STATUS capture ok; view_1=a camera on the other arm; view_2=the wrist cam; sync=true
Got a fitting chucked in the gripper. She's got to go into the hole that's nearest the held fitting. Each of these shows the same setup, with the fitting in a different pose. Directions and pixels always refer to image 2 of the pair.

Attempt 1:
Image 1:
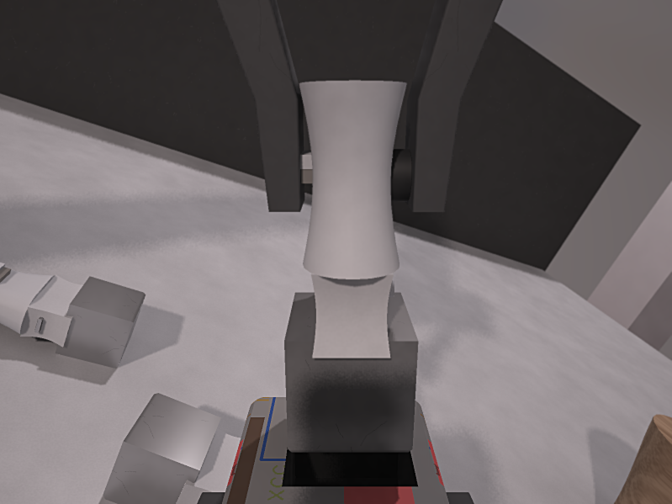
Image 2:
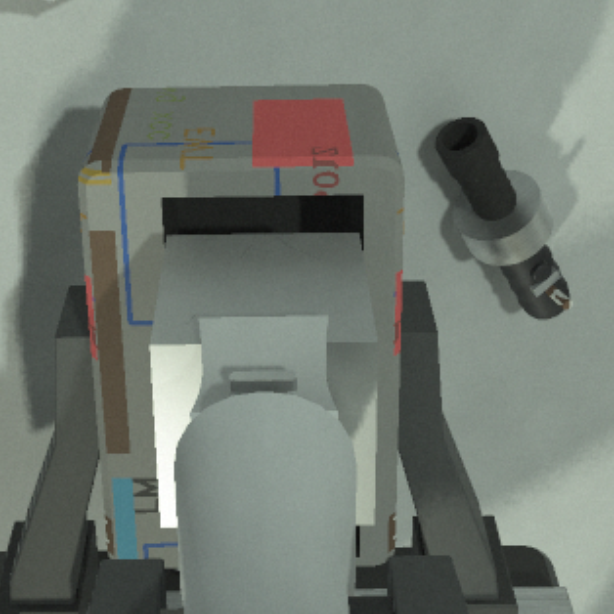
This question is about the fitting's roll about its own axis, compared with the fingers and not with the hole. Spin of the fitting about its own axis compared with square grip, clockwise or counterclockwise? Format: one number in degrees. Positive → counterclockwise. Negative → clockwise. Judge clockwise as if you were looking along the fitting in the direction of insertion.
0

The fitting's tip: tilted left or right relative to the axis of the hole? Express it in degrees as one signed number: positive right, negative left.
0

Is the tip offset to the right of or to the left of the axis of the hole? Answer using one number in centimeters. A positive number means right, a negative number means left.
0.00

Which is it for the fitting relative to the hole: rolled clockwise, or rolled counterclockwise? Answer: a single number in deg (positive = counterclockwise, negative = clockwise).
0
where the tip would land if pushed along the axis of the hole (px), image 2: (264, 284)

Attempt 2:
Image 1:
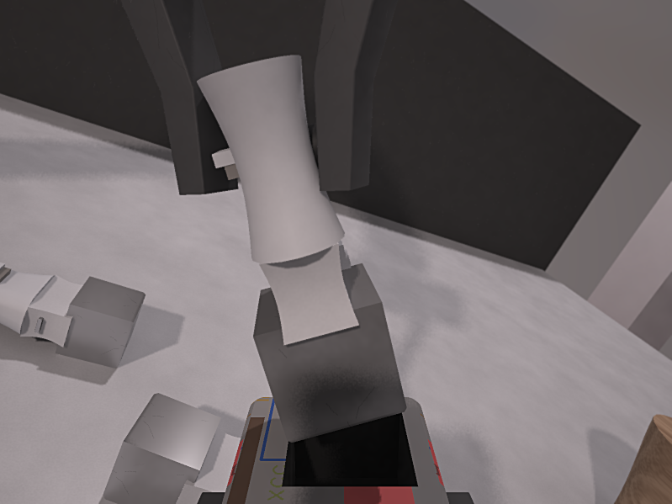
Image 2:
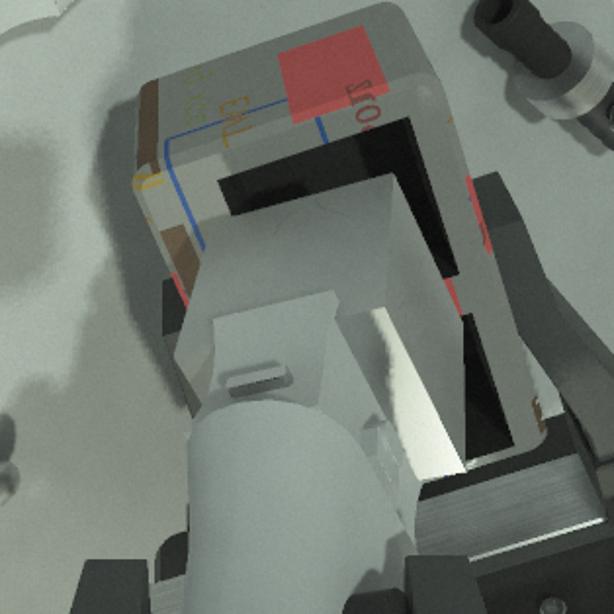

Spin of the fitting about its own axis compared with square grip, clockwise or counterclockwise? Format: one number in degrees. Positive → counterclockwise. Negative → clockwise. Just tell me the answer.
23

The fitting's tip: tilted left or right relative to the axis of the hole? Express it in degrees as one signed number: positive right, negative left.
14

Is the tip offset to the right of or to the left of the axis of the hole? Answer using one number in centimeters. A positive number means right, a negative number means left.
-0.19

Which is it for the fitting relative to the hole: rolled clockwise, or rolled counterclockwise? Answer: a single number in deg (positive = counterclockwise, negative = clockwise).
5
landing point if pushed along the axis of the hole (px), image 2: (327, 221)
